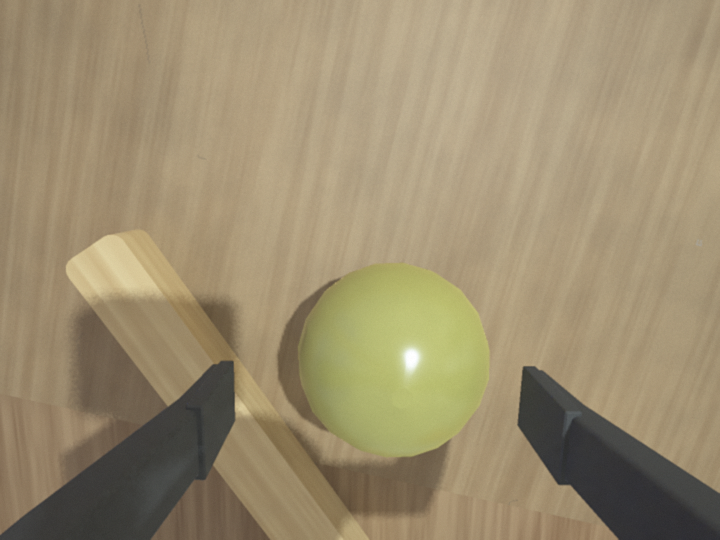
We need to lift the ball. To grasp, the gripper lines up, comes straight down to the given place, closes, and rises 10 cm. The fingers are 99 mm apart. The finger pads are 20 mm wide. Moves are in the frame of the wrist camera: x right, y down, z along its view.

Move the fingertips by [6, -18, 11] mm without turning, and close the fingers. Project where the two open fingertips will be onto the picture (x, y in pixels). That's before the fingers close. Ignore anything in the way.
[259, 335] and [524, 340]

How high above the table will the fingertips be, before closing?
40 mm

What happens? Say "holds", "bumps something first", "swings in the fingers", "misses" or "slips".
holds
